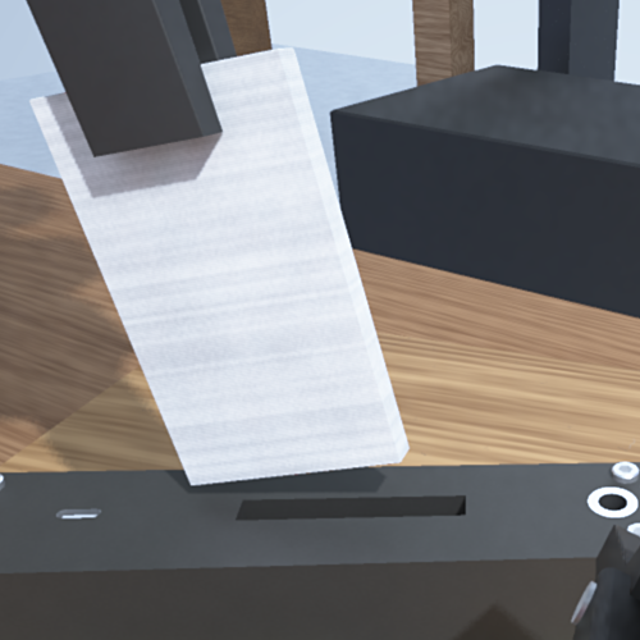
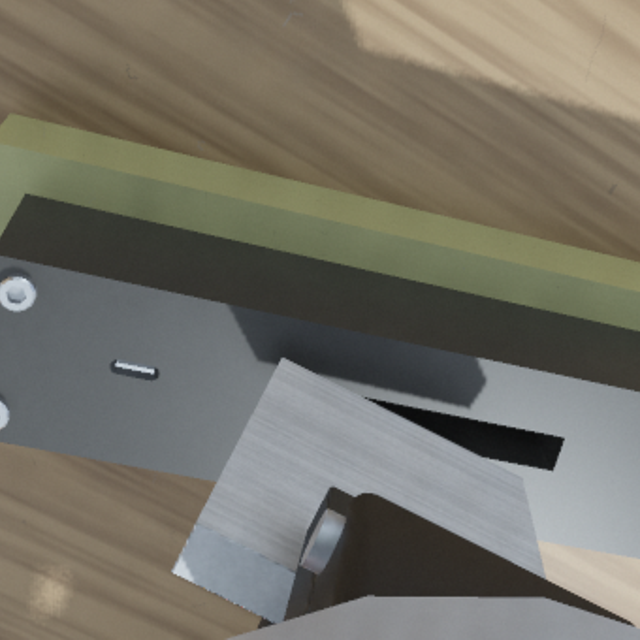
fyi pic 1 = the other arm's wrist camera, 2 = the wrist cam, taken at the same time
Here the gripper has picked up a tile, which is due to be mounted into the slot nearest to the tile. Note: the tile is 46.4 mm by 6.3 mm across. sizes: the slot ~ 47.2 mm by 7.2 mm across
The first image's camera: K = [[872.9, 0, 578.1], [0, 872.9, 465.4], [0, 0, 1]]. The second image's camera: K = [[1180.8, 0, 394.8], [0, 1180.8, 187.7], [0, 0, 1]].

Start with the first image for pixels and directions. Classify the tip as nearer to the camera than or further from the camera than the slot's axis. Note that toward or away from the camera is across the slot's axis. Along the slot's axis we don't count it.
Further
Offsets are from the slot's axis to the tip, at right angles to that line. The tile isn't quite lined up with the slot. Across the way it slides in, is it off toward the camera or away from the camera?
away
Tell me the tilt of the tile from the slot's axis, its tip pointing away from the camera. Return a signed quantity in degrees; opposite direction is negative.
-11
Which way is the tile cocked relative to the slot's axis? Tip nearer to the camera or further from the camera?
Nearer
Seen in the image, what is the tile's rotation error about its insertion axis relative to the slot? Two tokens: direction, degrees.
clockwise 11
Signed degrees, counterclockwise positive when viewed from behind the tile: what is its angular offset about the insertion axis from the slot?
-11
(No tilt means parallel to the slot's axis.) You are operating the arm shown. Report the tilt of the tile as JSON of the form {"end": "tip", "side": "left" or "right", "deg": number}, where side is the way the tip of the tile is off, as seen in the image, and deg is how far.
{"end": "tip", "side": "right", "deg": 9}
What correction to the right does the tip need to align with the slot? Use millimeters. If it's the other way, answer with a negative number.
9.7
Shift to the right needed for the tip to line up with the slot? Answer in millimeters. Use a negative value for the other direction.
9.7
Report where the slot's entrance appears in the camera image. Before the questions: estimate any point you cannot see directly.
(353, 507)
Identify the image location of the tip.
(299, 467)
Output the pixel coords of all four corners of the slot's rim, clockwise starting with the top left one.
(242, 499), (465, 495), (465, 515), (235, 520)
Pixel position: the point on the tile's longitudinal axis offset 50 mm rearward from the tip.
(214, 226)
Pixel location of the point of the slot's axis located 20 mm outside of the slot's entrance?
(343, 427)
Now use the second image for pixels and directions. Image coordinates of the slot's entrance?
(439, 430)
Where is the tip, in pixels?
(394, 433)
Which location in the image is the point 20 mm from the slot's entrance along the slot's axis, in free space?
(458, 489)
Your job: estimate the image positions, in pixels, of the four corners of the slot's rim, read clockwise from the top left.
(319, 387), (565, 437), (553, 471), (308, 423)
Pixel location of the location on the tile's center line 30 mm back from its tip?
(388, 494)
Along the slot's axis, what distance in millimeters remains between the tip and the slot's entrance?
9.0 mm
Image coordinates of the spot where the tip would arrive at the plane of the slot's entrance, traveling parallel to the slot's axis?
(388, 408)
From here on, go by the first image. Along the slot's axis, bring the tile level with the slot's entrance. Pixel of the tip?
(305, 502)
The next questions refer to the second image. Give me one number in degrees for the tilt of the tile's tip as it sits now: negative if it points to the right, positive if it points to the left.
-5°
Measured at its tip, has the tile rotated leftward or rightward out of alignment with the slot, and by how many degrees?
Rightward, 5°
